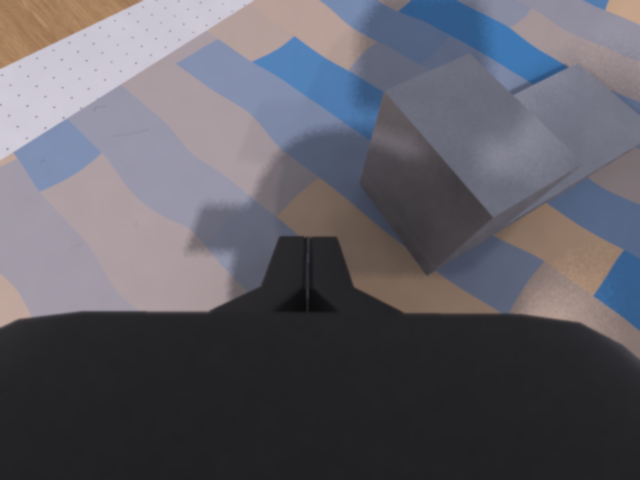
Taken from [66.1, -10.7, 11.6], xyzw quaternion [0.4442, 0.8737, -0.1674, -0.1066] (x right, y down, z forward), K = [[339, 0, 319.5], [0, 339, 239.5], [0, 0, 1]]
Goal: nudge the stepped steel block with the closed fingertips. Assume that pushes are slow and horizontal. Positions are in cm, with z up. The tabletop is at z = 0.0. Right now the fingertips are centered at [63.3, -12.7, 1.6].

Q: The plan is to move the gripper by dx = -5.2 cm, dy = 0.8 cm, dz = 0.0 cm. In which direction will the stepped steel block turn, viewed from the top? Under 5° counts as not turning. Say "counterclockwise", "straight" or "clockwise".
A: clockwise

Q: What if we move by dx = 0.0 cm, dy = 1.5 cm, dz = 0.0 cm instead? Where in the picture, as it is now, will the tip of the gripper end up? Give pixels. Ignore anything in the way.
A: [348, 290]

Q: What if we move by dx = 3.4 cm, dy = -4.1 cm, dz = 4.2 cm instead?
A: [31, 204]

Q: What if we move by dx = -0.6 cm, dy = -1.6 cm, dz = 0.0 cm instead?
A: [278, 219]

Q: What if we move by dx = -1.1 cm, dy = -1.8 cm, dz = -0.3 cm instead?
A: [285, 212]
